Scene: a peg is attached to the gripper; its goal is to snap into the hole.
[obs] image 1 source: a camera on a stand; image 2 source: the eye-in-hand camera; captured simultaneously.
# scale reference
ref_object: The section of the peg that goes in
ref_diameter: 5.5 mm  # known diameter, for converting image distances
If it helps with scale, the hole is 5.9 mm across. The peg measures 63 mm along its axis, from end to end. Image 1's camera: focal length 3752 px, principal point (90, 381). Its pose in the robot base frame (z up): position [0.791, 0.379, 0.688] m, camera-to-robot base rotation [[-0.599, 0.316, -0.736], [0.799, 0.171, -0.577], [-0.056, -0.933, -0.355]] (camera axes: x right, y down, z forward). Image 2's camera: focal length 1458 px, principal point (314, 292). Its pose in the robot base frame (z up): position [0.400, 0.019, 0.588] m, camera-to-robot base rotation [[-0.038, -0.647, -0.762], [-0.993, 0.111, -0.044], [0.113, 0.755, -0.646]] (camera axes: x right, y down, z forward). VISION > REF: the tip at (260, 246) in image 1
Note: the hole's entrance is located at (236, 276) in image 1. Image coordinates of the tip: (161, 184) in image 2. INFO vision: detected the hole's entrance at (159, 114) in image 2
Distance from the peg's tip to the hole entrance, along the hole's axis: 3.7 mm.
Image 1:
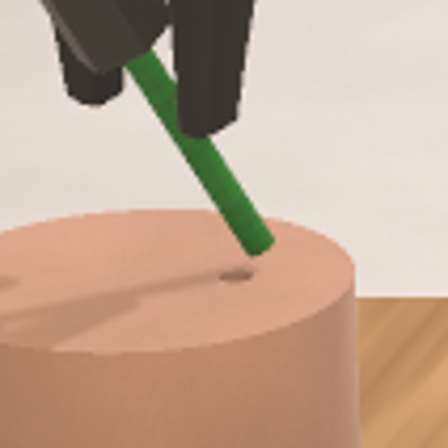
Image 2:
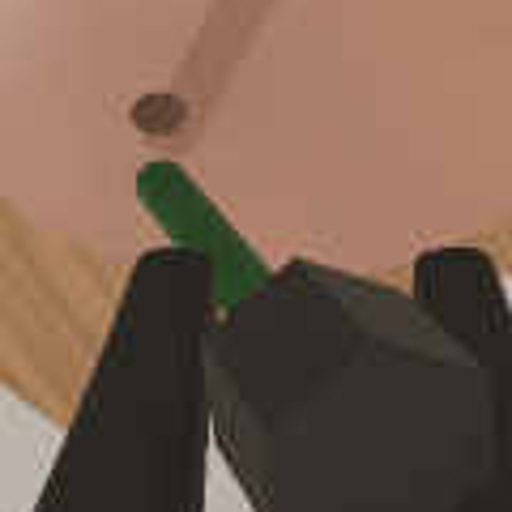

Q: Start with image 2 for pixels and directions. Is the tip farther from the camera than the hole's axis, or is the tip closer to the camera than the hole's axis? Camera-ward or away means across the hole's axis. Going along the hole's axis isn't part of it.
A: Farther

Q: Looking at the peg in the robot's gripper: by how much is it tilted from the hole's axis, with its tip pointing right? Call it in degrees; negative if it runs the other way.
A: -13

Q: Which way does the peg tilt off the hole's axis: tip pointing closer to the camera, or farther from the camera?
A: Farther
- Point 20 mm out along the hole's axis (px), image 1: (231, 165)
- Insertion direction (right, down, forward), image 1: [0.06, 0.93, 0.36]
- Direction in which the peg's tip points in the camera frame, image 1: [0.50, 0.73, 0.47]
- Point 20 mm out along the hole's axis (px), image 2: (168, 258)
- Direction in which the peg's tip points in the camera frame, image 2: [-0.33, -0.36, 0.87]
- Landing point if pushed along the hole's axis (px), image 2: (159, 159)
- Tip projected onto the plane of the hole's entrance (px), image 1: (261, 266)
